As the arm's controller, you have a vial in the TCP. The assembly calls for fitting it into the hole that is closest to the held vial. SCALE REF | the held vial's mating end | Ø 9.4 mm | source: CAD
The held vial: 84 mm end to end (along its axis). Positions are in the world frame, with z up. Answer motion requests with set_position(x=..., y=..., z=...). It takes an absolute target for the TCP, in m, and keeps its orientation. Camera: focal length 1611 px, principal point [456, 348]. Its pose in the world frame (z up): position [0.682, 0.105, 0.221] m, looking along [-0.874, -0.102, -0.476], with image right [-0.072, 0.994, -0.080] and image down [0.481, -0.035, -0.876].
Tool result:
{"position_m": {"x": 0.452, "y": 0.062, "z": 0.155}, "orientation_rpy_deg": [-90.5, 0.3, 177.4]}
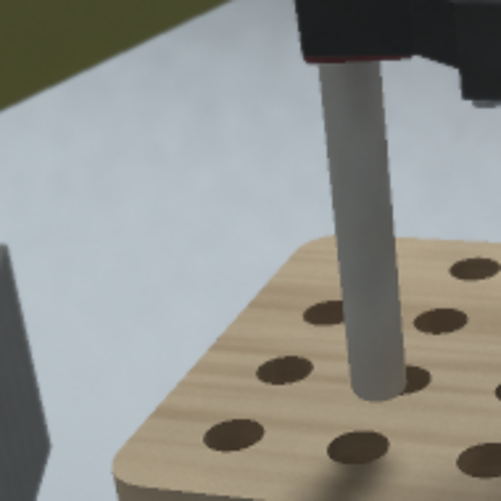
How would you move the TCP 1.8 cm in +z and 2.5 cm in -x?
set_position(x=0.427, y=0.062, z=0.173)
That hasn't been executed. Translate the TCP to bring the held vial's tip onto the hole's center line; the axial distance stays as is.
set_position(x=0.453, y=0.057, z=0.155)
